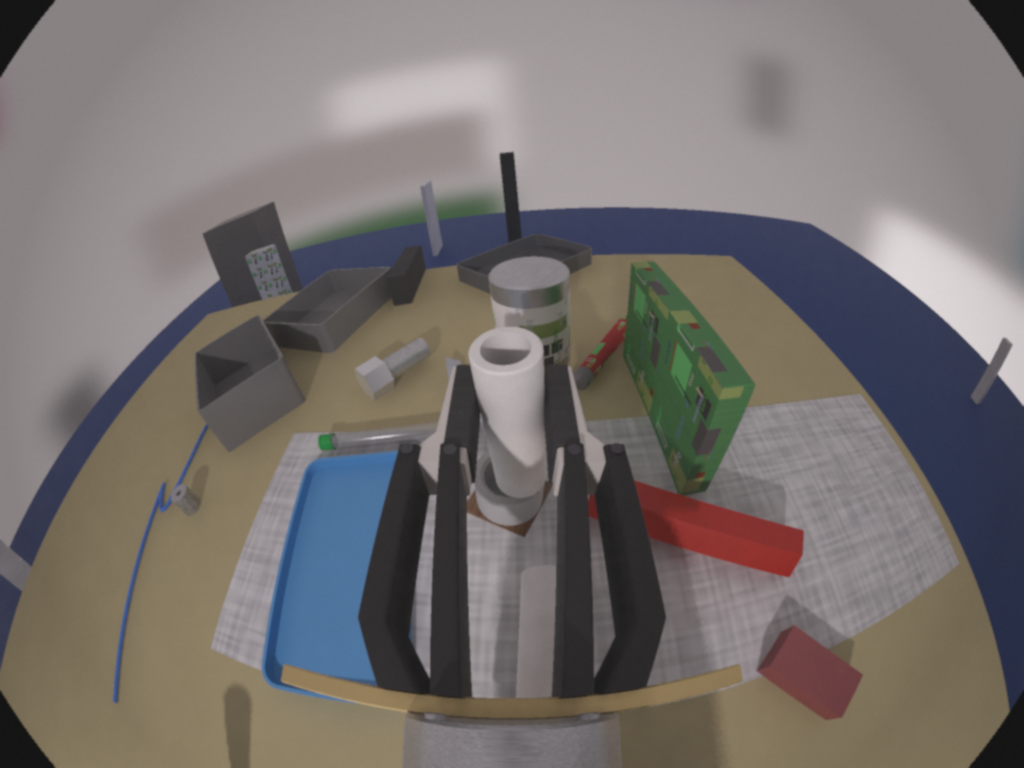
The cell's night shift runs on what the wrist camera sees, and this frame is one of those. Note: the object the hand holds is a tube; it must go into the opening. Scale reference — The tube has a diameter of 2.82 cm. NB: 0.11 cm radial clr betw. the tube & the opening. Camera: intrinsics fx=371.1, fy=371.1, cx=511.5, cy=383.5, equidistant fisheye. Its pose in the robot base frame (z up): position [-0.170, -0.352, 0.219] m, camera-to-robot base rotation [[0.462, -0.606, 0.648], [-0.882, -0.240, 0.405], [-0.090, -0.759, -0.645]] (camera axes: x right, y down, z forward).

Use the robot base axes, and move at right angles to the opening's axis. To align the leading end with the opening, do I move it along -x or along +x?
+x
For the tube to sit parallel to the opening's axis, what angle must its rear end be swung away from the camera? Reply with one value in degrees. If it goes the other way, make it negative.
2
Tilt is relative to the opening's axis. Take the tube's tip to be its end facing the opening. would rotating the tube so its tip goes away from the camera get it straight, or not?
no
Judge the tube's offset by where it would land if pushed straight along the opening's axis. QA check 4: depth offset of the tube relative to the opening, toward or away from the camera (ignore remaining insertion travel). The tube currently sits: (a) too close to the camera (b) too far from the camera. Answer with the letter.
a
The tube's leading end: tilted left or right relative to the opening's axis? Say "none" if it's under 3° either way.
Right
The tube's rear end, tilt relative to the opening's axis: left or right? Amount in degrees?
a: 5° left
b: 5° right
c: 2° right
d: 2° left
a
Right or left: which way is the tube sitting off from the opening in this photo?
right
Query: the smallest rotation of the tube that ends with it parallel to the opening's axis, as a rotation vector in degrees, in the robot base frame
[3, 4, 0]
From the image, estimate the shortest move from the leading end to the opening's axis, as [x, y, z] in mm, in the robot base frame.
[3.2, 9.0, 0.9]
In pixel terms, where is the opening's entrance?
(509, 473)
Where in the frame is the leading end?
(520, 475)
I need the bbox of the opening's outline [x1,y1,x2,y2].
[483, 452, 534, 495]
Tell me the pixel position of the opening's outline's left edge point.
(483, 472)
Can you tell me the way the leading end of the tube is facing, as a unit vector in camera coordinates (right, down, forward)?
[0.08, 0.70, 0.71]
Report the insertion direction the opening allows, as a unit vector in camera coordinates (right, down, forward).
[0.00, 0.73, 0.68]
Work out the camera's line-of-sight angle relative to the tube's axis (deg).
31°
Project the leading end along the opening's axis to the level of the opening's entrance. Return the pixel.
(520, 483)
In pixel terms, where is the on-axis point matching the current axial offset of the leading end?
(509, 465)
